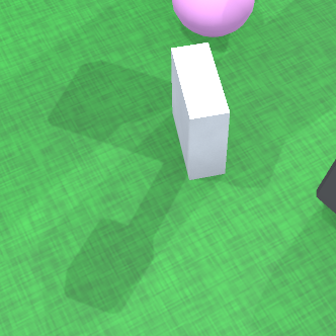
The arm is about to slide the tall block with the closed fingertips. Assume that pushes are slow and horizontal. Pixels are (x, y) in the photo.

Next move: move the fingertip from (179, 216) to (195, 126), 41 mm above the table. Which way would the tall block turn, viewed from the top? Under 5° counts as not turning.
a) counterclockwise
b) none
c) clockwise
b
